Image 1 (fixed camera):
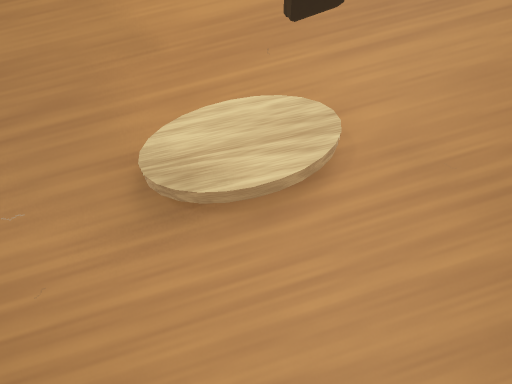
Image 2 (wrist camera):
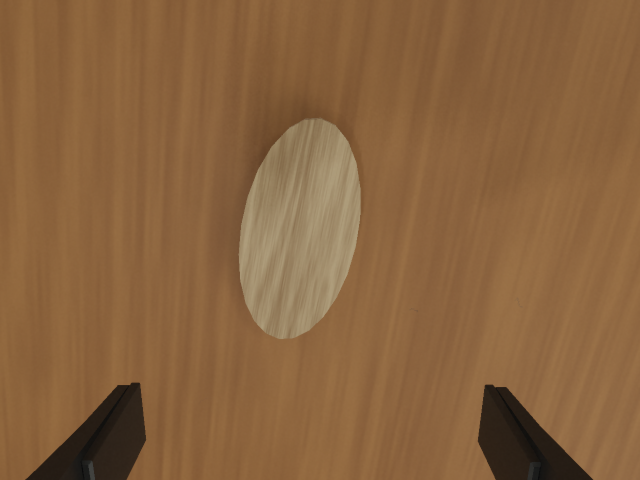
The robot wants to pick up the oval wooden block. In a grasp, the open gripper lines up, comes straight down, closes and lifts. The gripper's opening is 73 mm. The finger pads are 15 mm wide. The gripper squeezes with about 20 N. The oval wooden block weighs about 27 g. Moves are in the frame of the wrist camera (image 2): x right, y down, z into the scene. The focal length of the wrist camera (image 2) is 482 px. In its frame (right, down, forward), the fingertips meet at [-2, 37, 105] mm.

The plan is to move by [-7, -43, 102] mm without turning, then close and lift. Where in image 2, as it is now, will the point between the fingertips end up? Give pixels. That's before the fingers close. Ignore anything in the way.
[299, 227]

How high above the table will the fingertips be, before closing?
6 mm

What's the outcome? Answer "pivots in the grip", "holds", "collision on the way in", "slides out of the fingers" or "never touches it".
holds

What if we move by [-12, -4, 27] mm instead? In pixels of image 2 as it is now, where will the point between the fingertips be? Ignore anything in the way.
[271, 363]

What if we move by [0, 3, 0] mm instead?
[312, 425]
